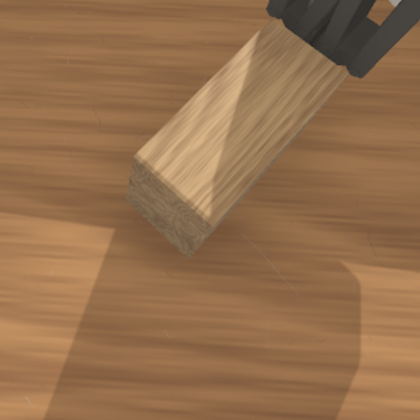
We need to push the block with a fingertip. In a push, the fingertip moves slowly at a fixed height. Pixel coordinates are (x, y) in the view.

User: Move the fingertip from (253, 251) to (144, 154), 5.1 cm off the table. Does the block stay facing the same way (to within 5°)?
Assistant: No.
